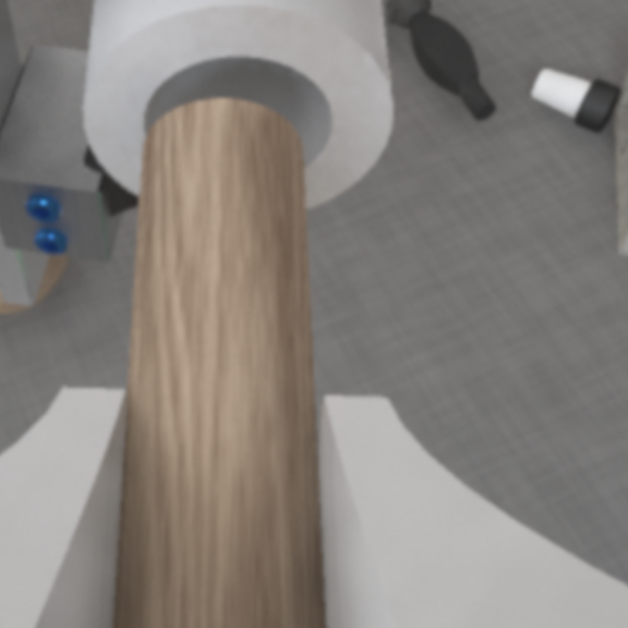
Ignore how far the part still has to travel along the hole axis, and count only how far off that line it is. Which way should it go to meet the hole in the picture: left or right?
Right
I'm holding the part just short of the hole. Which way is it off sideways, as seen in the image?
Left.
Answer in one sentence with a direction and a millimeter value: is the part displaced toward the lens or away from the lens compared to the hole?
It is displaced 0.7 mm toward the lens.
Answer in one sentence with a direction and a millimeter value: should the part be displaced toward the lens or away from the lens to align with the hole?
It should be displaced 0.7 mm away from the lens.
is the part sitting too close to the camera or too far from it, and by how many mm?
too close to the camera, 0.7 mm
